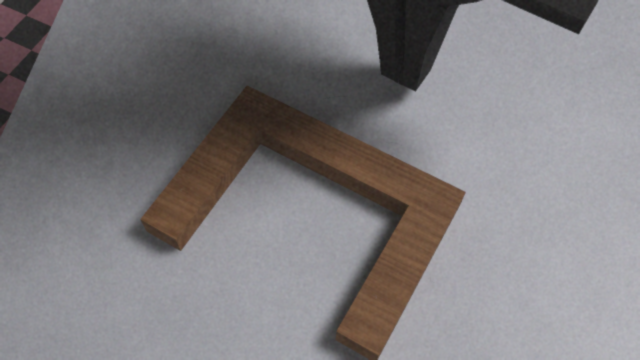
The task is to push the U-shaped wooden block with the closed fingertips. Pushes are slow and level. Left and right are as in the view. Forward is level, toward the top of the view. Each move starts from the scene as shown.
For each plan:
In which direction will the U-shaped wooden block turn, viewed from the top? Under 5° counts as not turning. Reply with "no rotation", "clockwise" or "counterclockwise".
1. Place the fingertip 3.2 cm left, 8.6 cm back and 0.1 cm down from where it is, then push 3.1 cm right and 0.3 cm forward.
counterclockwise
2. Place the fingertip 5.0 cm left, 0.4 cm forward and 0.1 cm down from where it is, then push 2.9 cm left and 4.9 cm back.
counterclockwise
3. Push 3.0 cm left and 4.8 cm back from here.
no rotation
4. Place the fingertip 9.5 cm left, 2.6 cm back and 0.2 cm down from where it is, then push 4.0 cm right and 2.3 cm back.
no rotation
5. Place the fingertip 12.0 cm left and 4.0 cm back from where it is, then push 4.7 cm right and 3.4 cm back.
counterclockwise
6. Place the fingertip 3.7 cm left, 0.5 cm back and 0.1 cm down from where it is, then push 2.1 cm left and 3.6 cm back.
counterclockwise
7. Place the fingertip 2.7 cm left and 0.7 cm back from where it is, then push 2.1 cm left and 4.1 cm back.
counterclockwise
